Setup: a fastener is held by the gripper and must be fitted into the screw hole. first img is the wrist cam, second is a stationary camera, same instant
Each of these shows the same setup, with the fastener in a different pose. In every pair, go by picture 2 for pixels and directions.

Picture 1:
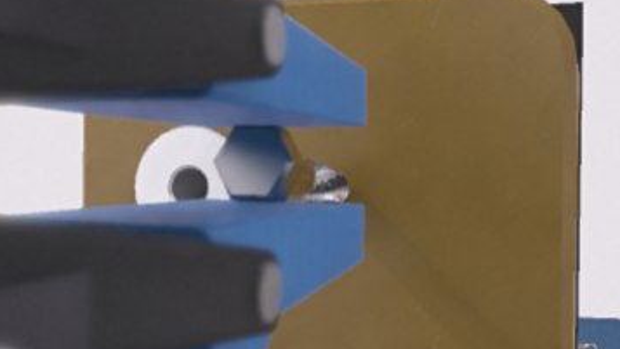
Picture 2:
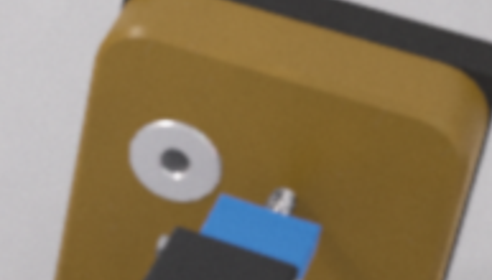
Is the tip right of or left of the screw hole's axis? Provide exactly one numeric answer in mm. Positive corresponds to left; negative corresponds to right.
-25
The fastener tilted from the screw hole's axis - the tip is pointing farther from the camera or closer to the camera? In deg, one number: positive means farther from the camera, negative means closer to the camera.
6.8
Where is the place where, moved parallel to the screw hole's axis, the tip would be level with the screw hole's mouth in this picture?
(285, 196)

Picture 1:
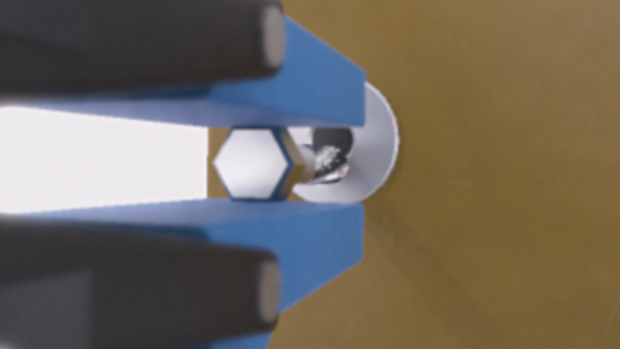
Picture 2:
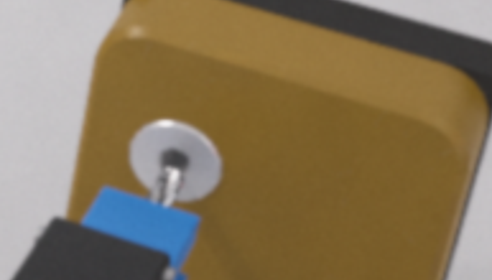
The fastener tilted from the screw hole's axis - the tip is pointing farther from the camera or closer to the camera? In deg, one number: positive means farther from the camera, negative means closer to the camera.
0.3
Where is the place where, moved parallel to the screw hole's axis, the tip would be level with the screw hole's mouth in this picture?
(172, 176)

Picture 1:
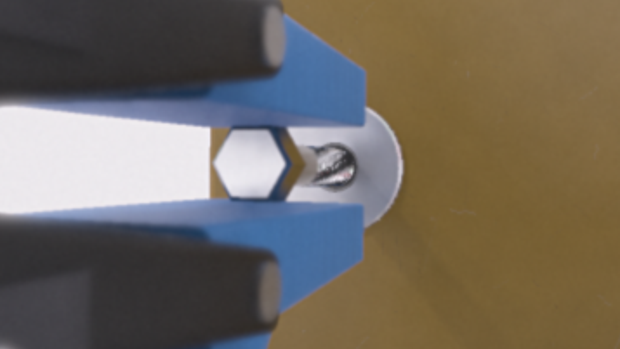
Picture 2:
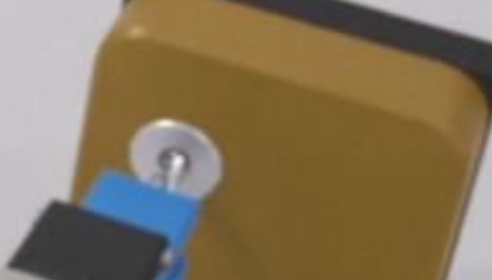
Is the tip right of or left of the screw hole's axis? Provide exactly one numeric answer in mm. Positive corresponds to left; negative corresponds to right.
0
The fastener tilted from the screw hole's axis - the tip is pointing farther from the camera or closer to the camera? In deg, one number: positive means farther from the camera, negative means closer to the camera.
0.2
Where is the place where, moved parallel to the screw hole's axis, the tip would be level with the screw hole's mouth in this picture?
(175, 163)
